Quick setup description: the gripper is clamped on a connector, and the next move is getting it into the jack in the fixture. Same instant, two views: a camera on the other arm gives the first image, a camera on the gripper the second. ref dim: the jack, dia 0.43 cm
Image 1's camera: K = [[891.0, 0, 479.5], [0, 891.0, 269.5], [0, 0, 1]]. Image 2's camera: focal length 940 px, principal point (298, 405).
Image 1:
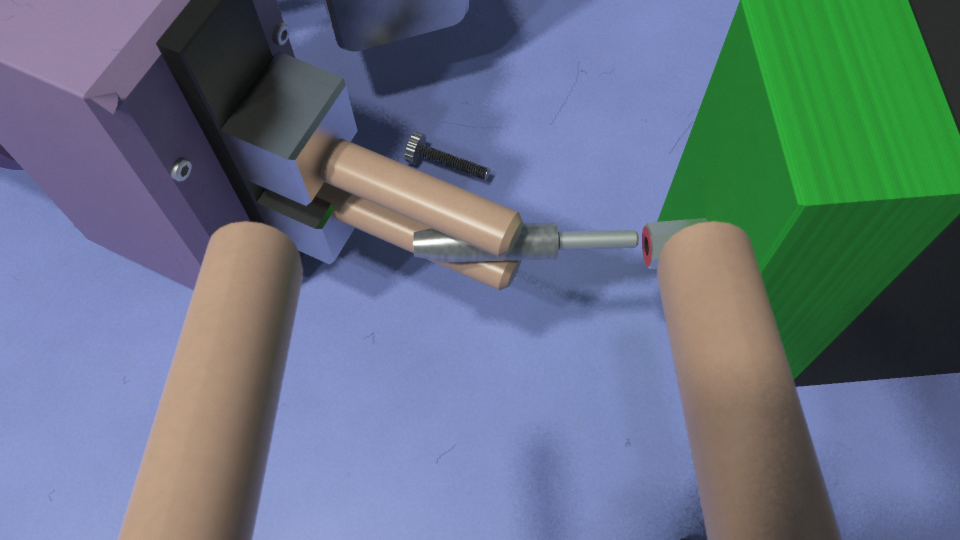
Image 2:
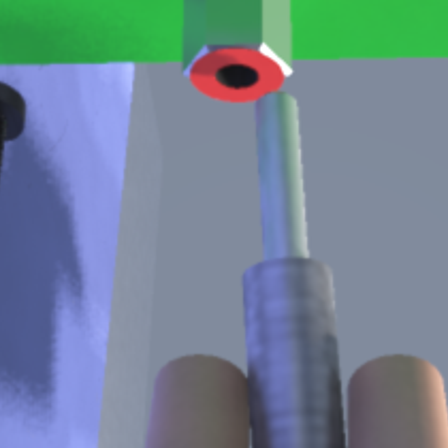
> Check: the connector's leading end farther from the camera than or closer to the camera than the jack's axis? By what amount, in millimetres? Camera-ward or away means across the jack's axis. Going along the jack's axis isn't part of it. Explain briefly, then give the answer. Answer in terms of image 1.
Image 1: leading end at (637, 238), jack at (646, 246)
Image 2: leading end at (275, 99), jack at (237, 76)
Let g be the gap along the axis, d the offset away from image 1's camera, and s the offset downward in image 1
s ≈ -1.8 mm
In image 1 it looks 1.9 mm out along the axis: 0.97 g + 0.22 d = 1.9
In image 2 it looks 3.6 mm across the axis (right is positive): -0.92 d - 0.39 s = 3.6
Solving: g = 2.7 mm, d = -3.2 mm
Final answer: 3.2 mm closer
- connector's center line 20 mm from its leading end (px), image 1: (546, 241)
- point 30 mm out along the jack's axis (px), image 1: (512, 256)
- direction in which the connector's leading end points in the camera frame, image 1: [1.00, -0.03, 0.06]
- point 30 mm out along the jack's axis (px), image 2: (239, 380)
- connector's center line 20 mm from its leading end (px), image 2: (288, 296)
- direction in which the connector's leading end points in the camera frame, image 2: [-0.07, -0.96, 0.26]
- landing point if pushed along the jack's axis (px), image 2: (274, 74)
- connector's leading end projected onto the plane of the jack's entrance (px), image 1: (649, 237)
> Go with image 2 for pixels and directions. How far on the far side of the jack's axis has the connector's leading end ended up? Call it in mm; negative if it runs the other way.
-0.4
